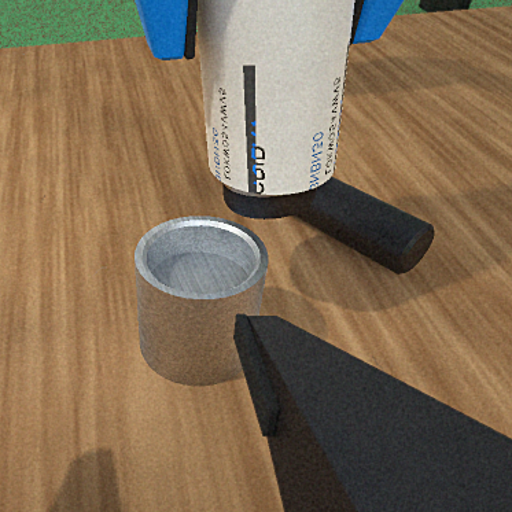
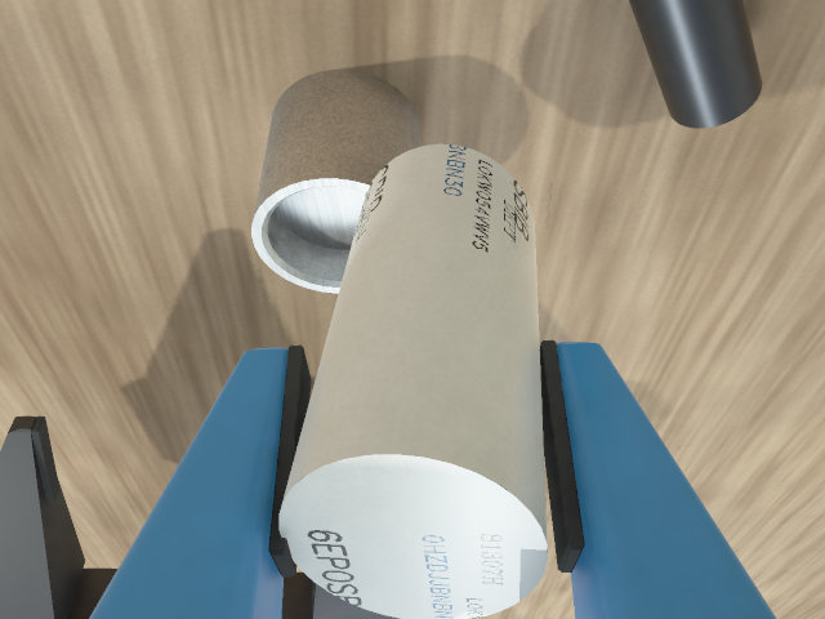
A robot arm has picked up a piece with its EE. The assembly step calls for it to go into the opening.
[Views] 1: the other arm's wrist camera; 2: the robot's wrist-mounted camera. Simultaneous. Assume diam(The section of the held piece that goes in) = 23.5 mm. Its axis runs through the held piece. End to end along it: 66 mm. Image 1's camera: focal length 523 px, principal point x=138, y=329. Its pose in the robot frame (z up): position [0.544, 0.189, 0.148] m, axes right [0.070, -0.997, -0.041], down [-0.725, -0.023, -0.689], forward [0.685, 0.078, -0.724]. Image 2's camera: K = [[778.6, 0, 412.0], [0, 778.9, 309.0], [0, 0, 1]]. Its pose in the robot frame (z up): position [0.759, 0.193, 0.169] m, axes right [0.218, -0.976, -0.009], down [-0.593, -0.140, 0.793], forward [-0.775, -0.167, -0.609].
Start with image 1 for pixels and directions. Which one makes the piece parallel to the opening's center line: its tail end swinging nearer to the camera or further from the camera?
nearer
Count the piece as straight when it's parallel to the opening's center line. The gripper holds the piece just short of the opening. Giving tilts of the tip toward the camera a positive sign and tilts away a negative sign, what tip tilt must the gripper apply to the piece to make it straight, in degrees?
-5°
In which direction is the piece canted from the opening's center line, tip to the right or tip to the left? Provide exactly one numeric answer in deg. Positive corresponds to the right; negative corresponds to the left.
7
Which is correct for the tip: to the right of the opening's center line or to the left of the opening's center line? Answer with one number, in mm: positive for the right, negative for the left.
15.4
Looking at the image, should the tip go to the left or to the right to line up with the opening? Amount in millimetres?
left, 15.4 mm
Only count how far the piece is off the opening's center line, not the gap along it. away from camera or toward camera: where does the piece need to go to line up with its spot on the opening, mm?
toward camera, 21.0 mm
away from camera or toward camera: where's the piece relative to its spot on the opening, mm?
away from camera, 21.0 mm
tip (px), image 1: x=269, y=197
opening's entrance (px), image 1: x=200, y=254
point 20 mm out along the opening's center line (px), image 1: x=204, y=181
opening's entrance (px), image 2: x=336, y=240
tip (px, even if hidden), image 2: x=451, y=201
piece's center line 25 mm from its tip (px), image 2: x=440, y=301
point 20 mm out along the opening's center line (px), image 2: x=328, y=323
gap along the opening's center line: 3.9 mm
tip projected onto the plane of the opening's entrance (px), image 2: x=450, y=186
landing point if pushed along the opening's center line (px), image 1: x=266, y=210
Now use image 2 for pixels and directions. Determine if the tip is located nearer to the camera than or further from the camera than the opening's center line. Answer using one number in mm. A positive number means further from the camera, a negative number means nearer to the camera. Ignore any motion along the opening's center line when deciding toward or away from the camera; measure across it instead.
-15.6
